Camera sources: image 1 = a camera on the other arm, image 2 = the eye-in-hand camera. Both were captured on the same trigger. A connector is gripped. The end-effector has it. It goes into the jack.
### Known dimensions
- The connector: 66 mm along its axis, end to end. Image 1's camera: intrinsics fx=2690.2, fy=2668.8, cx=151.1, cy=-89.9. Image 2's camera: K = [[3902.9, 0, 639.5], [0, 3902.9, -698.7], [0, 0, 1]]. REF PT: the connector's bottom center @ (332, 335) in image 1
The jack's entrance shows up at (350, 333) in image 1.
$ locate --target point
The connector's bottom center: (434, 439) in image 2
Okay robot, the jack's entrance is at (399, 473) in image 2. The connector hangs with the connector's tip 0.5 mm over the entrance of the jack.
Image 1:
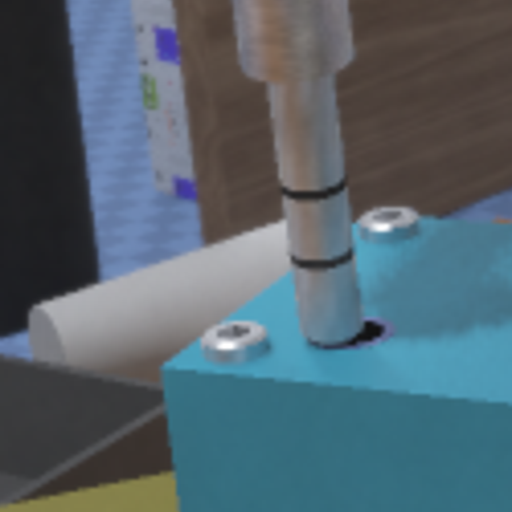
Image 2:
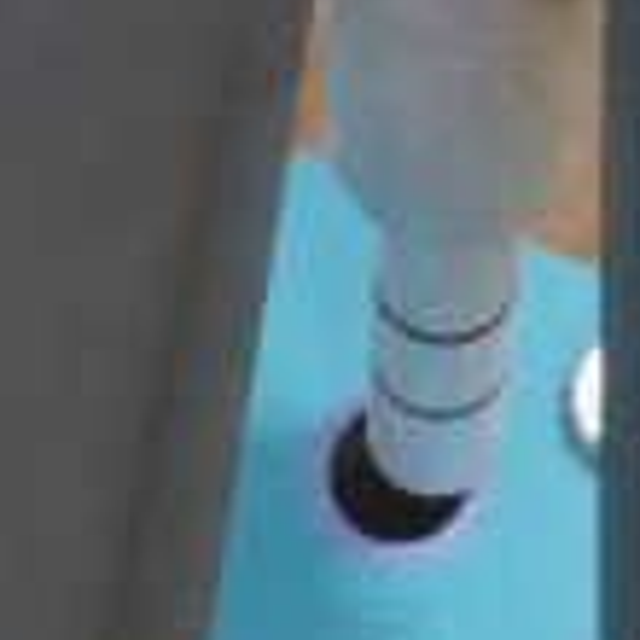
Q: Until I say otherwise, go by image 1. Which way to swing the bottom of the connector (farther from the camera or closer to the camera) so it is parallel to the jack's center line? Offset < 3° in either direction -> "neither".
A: closer
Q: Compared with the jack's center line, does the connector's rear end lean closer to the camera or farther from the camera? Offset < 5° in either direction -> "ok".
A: closer
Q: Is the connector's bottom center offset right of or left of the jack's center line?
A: left
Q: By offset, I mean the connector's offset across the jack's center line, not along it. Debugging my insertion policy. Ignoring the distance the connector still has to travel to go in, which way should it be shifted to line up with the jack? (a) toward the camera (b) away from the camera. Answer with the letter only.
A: b
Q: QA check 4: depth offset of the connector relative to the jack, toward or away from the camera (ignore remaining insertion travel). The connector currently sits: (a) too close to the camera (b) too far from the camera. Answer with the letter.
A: a
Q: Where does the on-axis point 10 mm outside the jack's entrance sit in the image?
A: (340, 238)
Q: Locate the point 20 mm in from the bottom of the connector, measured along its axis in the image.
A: (309, 153)
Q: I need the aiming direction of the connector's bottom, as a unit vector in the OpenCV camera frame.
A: [0.14, 0.93, 0.33]
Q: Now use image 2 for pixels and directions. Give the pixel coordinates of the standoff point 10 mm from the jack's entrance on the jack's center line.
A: (405, 408)
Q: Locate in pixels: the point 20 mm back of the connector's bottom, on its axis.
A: (447, 240)
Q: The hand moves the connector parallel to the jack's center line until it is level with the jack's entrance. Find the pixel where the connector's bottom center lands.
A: (434, 442)
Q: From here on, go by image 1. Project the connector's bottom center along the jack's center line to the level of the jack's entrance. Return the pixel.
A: (333, 339)
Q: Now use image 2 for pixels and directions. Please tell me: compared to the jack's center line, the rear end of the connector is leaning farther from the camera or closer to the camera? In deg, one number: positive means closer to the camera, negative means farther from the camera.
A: -8
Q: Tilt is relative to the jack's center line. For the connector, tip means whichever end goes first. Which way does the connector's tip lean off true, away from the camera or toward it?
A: Toward
